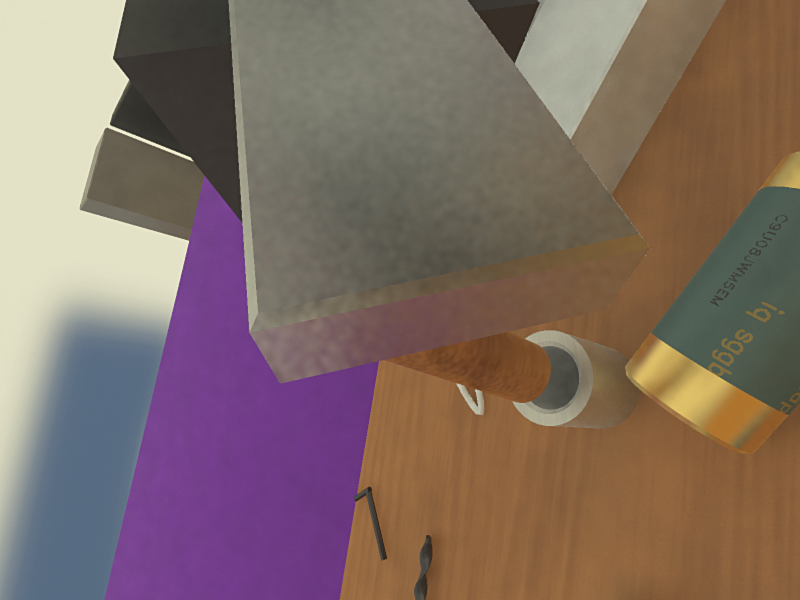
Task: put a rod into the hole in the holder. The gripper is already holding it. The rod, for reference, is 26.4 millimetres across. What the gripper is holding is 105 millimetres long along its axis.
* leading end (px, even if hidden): (526, 373)
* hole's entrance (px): (546, 376)
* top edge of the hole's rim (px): (550, 345)
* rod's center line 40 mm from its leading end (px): (462, 348)
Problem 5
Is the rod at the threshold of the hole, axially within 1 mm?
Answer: no
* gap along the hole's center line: 17.0 mm
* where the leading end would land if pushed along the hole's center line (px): (547, 376)
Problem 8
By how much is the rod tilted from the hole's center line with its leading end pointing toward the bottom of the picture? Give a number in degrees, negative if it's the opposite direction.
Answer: 7
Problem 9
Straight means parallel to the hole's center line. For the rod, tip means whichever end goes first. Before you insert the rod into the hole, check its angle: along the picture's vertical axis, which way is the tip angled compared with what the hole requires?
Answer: Down
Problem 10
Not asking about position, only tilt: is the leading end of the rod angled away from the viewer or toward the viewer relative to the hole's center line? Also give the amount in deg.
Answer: toward, 5°
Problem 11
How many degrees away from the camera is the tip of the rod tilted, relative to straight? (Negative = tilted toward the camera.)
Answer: -5°
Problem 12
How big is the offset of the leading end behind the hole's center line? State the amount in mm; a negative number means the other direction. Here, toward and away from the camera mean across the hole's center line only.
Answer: -0.4
